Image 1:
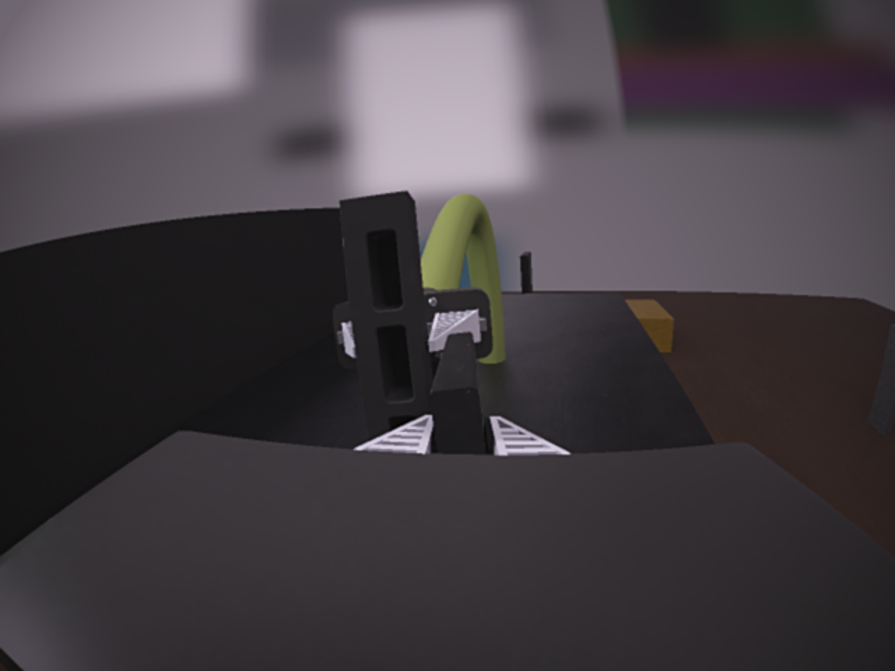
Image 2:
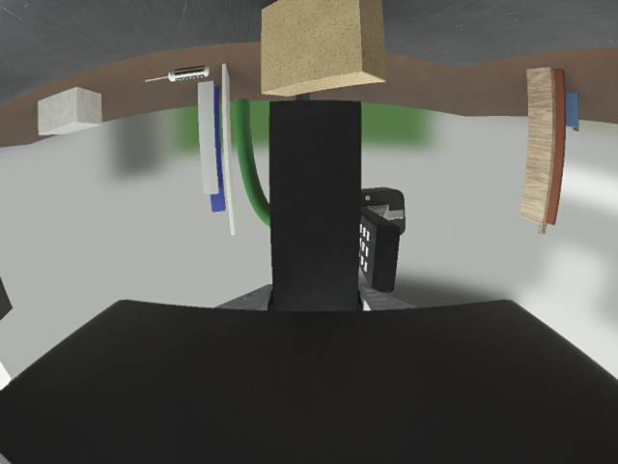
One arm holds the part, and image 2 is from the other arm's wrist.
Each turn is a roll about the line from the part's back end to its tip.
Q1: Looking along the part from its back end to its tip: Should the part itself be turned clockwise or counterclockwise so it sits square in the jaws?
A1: Clockwise
